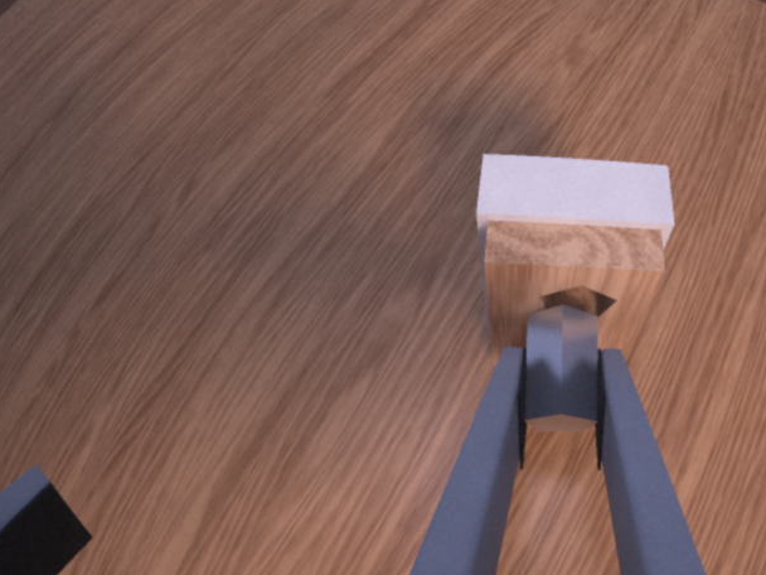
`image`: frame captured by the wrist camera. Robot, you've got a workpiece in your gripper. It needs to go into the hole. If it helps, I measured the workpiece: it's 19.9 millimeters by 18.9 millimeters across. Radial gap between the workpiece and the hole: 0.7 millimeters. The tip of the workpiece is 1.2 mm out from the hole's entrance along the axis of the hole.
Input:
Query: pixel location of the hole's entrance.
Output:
x=577, y=304
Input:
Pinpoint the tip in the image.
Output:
x=562, y=320
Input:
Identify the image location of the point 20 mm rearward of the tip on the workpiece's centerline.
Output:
x=561, y=386
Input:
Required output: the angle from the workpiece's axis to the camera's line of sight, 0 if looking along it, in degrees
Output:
66
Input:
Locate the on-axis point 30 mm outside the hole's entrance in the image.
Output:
x=576, y=409
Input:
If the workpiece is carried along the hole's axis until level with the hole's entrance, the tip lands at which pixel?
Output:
x=562, y=316
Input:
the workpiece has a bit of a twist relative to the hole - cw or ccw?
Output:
ccw
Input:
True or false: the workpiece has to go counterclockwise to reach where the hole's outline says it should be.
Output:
False.
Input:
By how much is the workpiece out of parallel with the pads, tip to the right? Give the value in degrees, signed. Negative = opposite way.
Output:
0
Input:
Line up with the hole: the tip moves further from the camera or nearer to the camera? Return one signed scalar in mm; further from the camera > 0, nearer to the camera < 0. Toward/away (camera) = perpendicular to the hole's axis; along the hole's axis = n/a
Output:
-8
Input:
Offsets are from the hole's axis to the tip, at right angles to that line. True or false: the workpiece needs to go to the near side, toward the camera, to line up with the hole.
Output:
True
